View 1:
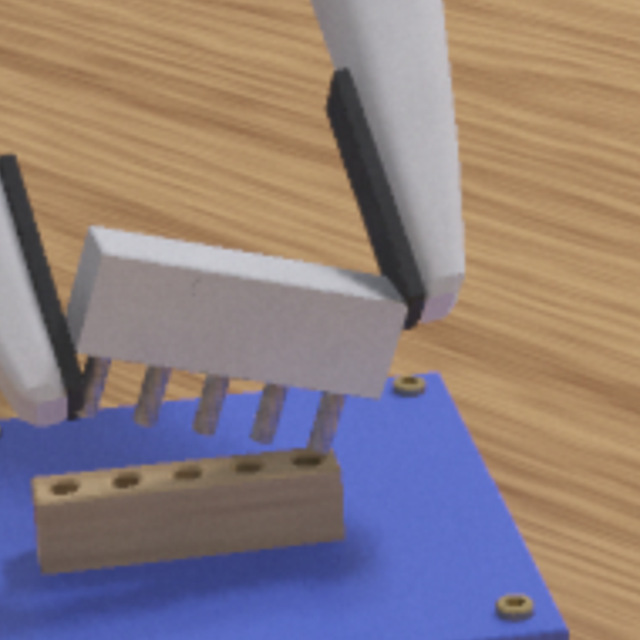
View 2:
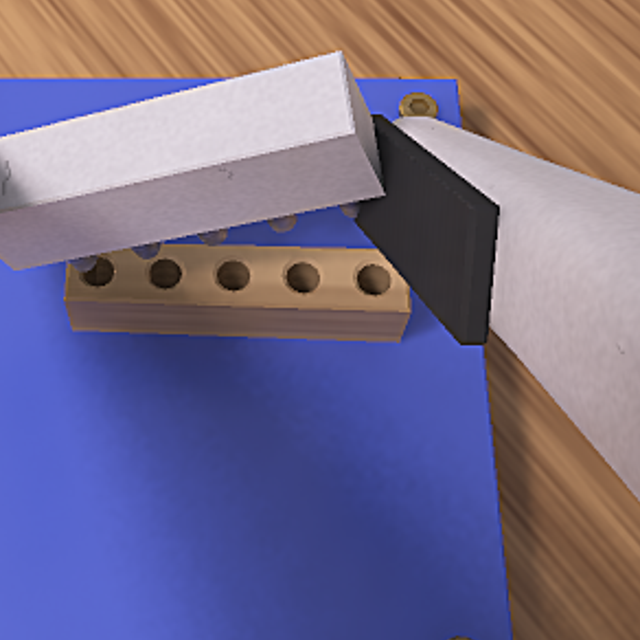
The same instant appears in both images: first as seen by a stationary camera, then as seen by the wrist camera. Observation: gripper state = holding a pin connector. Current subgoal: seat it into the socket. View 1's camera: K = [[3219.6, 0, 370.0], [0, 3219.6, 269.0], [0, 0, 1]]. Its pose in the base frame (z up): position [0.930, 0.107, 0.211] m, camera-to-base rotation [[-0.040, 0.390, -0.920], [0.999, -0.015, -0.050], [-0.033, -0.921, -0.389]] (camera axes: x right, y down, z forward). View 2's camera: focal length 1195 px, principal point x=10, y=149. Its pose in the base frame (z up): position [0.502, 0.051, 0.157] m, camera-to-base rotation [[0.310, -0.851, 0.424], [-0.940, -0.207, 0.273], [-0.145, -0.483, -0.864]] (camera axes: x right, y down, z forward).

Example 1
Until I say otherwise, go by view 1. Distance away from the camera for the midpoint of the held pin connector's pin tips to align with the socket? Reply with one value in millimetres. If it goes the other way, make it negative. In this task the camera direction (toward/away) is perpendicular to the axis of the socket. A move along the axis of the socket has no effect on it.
+2
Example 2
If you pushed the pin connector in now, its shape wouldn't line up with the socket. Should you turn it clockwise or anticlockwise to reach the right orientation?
Turn it clockwise.
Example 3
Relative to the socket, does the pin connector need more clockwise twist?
Yes.
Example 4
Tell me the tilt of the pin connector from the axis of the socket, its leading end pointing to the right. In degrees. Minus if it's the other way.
-18
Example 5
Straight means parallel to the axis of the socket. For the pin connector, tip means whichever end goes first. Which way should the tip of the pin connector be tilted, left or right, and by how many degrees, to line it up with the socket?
Right, 18 degrees
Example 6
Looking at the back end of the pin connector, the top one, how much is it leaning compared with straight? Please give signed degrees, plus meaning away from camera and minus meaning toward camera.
+3°
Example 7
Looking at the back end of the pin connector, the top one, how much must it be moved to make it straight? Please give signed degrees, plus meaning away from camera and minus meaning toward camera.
-3°
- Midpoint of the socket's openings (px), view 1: x=186, y=472
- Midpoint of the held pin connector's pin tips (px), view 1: x=203, y=430
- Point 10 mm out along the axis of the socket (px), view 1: x=181, y=402
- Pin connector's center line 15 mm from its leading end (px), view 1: x=233, y=324
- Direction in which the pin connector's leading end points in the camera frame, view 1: [-0.27, 0.91, 0.31]
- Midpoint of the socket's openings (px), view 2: x=233, y=274
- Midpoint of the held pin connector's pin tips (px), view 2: x=214, y=233
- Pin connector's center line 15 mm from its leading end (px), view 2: x=168, y=176
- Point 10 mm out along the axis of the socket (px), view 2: x=235, y=238
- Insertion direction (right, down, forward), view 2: [0.14, 0.48, 0.86]
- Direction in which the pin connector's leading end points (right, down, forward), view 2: [0.45, 0.45, 0.77]
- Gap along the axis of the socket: 7 mm
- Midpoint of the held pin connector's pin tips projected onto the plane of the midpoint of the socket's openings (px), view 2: x=213, y=257
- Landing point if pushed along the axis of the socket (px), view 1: x=205, y=477
